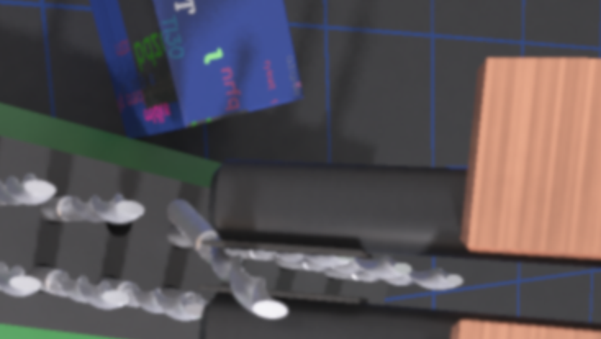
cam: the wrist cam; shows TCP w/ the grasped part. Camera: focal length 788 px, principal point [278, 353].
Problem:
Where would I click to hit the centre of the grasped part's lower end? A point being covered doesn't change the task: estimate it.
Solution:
[178, 210]
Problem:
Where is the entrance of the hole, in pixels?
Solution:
[119, 222]
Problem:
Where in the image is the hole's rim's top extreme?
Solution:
[118, 208]
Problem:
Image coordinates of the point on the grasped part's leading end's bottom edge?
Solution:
[178, 220]
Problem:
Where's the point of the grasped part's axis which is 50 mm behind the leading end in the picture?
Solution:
[257, 295]
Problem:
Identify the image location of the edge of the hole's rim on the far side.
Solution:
[132, 223]
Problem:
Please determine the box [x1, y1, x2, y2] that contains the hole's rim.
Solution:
[105, 208, 132, 237]
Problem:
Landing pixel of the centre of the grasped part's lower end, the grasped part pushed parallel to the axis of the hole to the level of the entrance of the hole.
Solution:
[134, 211]
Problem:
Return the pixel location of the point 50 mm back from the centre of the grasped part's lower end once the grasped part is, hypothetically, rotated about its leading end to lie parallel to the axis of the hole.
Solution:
[338, 210]
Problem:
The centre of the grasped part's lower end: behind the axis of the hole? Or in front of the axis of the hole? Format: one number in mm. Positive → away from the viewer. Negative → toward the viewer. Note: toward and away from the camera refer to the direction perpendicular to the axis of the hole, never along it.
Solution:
+3
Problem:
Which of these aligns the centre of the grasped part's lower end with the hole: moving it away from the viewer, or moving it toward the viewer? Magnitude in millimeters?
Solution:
toward, 3 mm
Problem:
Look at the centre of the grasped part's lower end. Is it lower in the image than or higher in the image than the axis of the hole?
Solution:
higher
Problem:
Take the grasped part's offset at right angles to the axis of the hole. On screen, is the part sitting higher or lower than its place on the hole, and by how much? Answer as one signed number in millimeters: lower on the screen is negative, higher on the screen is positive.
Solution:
+2 mm
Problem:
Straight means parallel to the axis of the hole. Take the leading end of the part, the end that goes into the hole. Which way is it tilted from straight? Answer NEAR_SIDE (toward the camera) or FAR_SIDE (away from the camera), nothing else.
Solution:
FAR_SIDE
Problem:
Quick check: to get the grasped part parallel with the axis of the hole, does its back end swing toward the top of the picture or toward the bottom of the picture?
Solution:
up
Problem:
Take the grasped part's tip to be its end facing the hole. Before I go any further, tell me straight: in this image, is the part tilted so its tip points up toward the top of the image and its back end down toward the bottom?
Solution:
Yes
